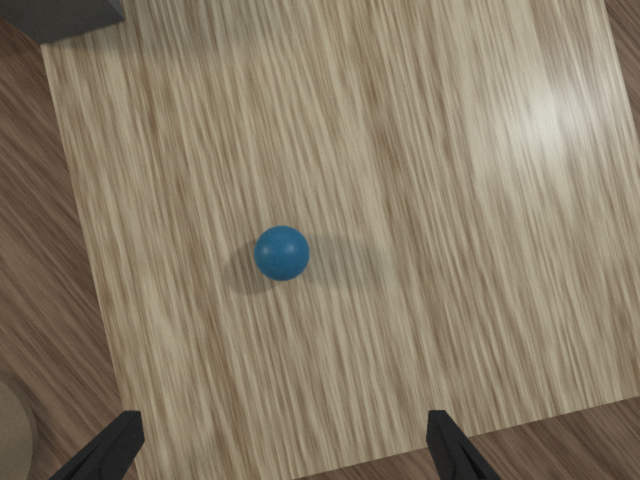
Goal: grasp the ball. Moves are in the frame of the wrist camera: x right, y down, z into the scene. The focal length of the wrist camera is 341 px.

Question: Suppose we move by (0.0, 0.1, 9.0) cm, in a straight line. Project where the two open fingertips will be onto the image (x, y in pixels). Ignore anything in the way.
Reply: (224, 341) and (376, 341)

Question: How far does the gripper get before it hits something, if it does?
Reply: All the way
